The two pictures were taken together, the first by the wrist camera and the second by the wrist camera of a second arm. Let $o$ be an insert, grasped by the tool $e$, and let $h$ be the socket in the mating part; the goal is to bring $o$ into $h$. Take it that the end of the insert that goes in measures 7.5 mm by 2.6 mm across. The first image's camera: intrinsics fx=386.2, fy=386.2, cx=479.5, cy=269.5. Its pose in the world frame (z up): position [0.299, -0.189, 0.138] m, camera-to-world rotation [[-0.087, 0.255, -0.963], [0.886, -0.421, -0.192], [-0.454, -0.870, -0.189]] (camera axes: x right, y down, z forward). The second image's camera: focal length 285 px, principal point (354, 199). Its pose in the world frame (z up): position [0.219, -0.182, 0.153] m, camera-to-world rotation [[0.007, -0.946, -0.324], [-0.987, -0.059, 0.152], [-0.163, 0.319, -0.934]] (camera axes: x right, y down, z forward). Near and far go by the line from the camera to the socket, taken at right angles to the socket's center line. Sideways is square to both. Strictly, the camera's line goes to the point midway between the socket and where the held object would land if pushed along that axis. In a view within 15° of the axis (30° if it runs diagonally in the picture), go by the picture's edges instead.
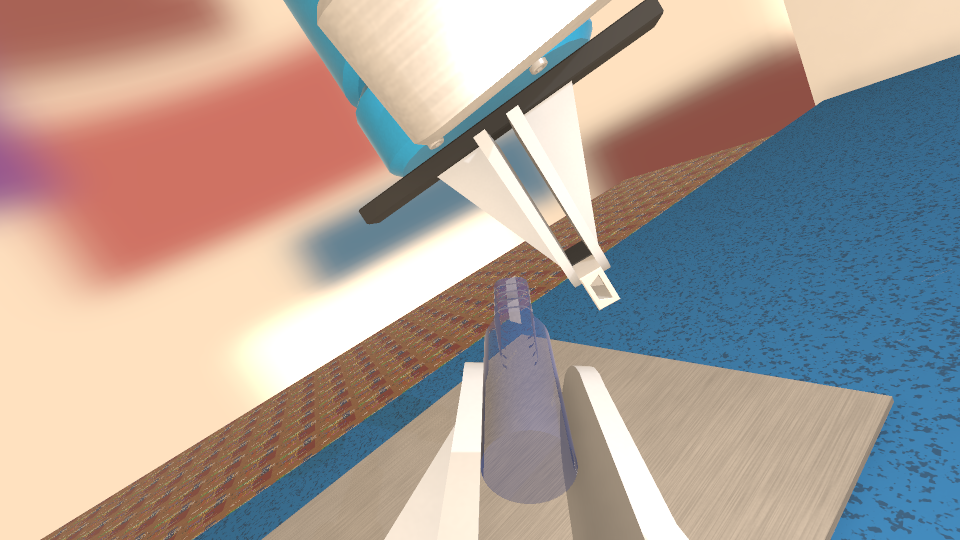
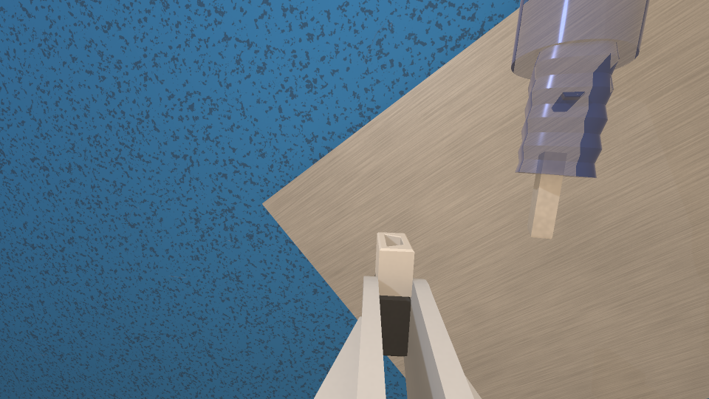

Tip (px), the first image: (511, 287)
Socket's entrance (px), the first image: (600, 289)
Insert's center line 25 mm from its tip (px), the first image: (517, 345)
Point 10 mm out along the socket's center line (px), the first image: (610, 306)
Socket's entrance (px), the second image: (394, 240)
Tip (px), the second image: (538, 234)
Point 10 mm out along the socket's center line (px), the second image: (396, 194)
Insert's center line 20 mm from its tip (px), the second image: (562, 94)
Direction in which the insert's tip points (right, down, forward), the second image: [-0.08, 0.99, 0.13]
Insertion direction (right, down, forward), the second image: [-0.03, 0.99, 0.16]
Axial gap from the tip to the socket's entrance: 7 mm
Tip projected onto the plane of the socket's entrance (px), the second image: (532, 281)
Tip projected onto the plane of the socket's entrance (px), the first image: (510, 276)

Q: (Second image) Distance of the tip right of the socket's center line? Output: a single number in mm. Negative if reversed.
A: 24

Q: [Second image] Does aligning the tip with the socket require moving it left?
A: Yes

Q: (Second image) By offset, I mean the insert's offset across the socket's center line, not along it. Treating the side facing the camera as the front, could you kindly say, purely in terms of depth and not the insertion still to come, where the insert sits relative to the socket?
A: In front of it

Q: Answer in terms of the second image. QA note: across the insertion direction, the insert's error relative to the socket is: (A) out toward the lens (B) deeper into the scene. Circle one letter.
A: A

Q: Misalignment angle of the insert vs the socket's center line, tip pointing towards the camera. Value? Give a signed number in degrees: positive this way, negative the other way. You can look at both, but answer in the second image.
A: 2

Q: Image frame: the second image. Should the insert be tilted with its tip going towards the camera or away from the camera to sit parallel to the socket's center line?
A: Away

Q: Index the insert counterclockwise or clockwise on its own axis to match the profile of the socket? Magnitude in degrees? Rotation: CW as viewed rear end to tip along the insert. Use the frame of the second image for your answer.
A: 25° counterclockwise

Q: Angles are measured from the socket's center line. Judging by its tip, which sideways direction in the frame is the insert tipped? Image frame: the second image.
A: Left

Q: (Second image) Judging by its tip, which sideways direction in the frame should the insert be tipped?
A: Right
